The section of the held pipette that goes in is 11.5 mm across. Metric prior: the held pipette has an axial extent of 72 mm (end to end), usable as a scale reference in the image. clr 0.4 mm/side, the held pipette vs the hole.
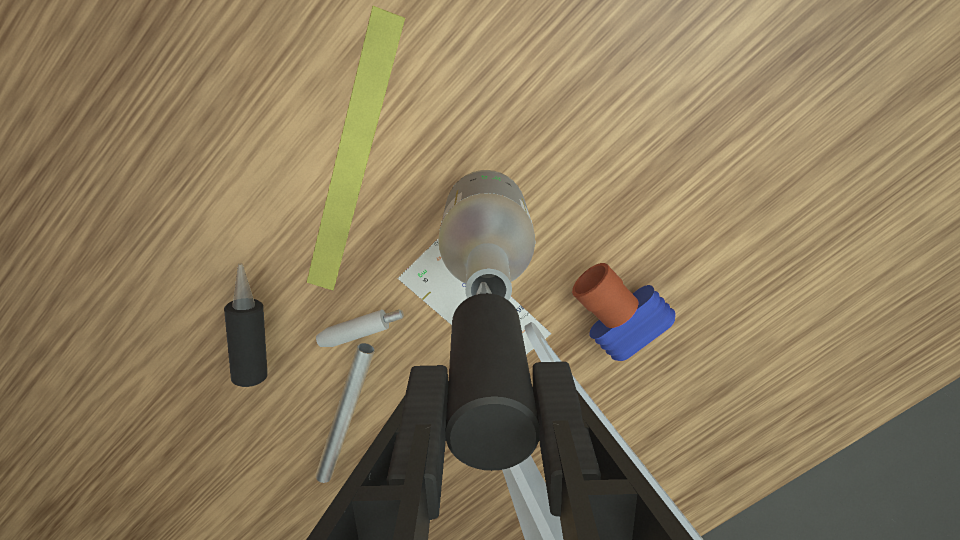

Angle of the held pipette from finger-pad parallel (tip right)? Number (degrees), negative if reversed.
-1
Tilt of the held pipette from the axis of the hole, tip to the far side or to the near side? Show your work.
Tip at [483, 285]
50 mm back along its center line: [489, 373]
If it were straight, that would be at [484, 368]
The difference has a component of 4.9 px to the far side
At about 3.45 px/mm, that's 4.9 / 3.45 = 1.4 mm
Its tail end leans asin(1.4 / 50) = 2° that way, so its tip points to the near side
=> Near side
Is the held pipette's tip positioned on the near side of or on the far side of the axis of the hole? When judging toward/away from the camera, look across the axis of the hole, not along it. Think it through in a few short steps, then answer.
Tip at [483, 285], hole at [488, 290]
Gap along the axis ≈ 2.8 mm
Pushed straight in, it lands at [483, 281]
Its miss has a component of 8.8 px to the near side
Scale that way ≈ 2.66 px/mm
Offset = 8.8 / 2.66 = 3.3 mm
=> Near side
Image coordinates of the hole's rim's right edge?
[506, 289]
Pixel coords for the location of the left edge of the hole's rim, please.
[470, 290]
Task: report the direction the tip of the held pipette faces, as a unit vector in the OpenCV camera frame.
[-0.02, -0.41, 0.91]
